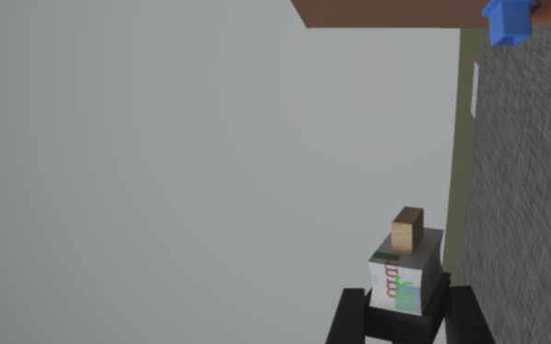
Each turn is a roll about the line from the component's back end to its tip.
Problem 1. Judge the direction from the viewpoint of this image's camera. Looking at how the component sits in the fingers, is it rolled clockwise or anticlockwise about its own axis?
Clockwise
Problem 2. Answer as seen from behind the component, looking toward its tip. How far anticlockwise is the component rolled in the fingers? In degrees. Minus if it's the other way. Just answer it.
21.5
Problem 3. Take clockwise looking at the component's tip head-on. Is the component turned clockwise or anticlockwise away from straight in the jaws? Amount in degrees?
21.5 deg clockwise
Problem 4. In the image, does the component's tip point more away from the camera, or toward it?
Toward
